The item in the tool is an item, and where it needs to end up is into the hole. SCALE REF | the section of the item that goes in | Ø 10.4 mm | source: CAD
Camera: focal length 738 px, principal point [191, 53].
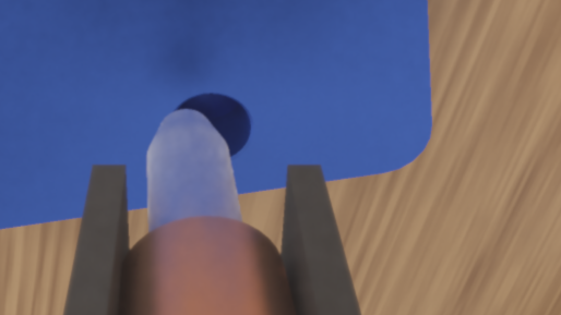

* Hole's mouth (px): [210, 130]
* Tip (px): [185, 131]
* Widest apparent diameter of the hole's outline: 81 px
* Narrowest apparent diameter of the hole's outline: 68 px
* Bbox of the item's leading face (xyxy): [159, 109, 210, 152]
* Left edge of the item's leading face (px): [159, 132]
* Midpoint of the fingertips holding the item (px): [205, 229]
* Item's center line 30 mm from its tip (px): [203, 301]
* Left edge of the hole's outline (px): [170, 131]
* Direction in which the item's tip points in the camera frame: [-0.07, -0.45, 0.89]
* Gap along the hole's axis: 9.2 mm
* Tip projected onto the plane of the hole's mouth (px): [185, 96]
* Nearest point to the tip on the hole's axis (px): [212, 167]
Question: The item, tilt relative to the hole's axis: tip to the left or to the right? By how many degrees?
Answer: Left, 3.7°
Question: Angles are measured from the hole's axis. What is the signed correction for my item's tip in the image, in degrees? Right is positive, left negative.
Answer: 3.7°
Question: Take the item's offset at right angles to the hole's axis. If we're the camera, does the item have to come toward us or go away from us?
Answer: away from us
